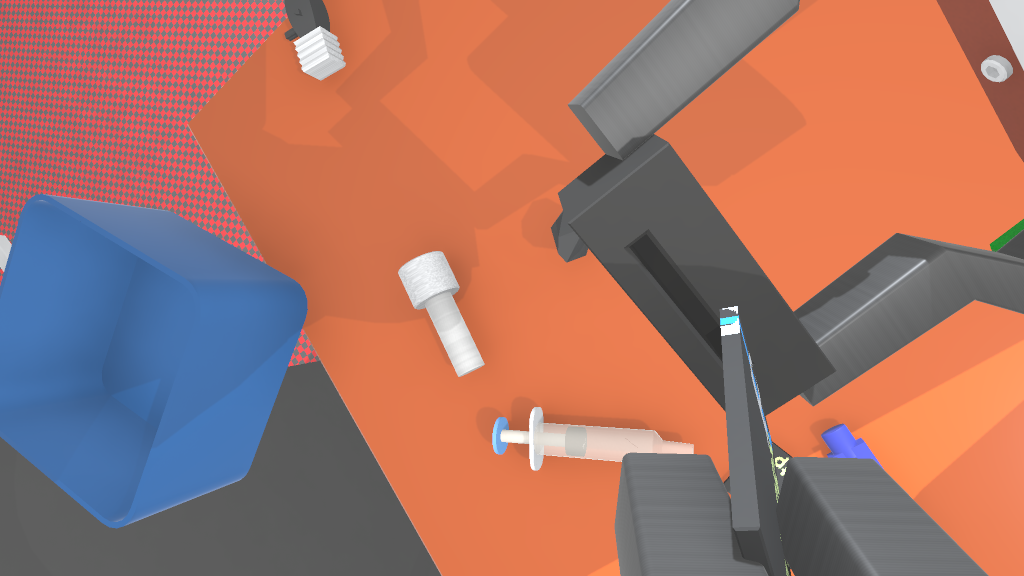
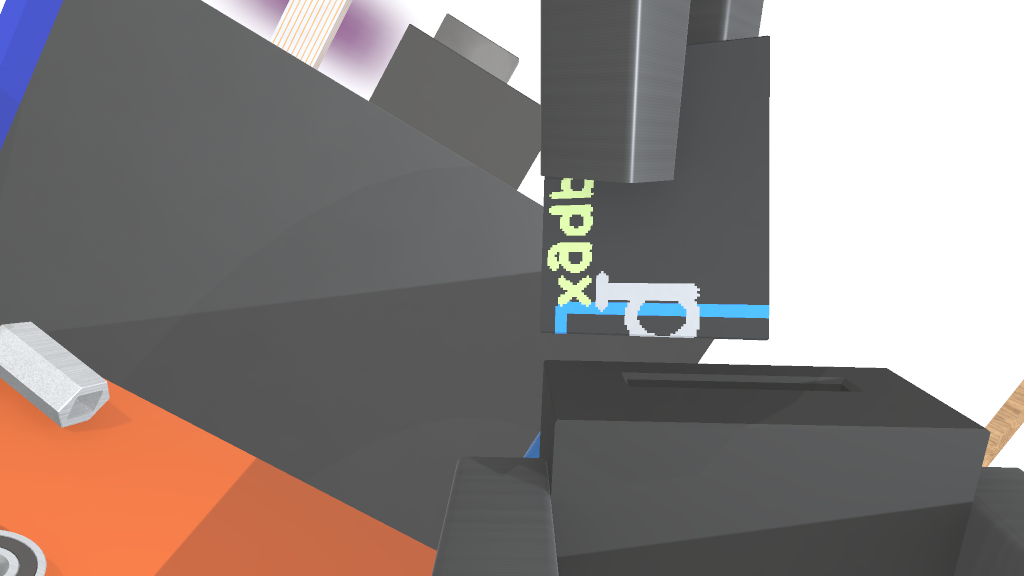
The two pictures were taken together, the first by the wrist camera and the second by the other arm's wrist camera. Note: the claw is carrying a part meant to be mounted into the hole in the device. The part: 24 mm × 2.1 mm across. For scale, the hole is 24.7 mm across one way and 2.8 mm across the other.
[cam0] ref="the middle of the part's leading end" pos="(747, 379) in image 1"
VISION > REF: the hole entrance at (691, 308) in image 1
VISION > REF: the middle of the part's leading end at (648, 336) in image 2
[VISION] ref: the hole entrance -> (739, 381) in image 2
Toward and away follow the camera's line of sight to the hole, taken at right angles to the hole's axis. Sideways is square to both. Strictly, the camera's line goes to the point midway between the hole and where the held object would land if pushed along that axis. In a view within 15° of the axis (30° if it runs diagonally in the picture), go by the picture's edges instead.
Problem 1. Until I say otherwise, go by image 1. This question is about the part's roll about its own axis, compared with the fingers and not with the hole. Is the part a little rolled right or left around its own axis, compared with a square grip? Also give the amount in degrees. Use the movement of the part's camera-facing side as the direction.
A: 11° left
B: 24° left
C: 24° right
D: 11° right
B
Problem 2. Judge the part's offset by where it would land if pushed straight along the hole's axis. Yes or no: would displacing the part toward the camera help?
Yes
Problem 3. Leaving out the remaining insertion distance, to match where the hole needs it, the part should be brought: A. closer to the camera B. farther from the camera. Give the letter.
A
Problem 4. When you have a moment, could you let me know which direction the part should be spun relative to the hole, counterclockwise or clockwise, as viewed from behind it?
Counterclockwise
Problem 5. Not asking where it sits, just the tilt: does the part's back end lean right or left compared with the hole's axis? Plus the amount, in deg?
left, 19°
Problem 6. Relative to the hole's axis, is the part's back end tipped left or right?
left
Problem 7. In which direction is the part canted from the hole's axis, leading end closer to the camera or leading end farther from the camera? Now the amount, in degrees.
0°
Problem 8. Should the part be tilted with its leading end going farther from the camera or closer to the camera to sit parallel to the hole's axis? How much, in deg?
0°
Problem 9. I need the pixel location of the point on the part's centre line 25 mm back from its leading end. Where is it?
(765, 546)
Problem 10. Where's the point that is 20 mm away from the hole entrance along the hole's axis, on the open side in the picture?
(745, 385)
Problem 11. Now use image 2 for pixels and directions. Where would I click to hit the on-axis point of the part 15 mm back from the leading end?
(650, 200)
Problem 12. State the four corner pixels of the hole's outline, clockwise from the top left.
(627, 374), (842, 379), (856, 389), (632, 384)
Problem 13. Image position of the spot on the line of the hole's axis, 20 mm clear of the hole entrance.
(764, 201)
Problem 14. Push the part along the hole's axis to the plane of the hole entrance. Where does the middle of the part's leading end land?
(644, 379)
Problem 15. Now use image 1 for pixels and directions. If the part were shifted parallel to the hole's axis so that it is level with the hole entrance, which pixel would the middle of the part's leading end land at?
(734, 361)
